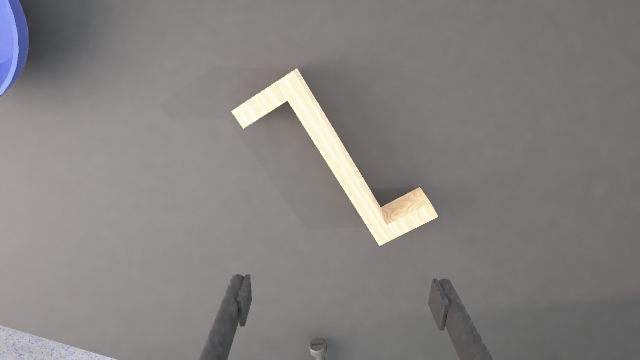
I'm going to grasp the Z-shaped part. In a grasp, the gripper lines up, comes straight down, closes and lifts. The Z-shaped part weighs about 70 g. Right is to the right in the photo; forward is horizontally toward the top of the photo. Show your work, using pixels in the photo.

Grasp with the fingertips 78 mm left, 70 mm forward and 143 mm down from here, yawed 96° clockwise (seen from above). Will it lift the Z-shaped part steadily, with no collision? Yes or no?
Open fingertips: [229, 136] and [231, 31]
Their height above the table: 20 mm
Way in: clear.
The fingers overlap it by 14 mm from their tips.
They only catch its edge, so the first finger pushes it aside.
Answer: No
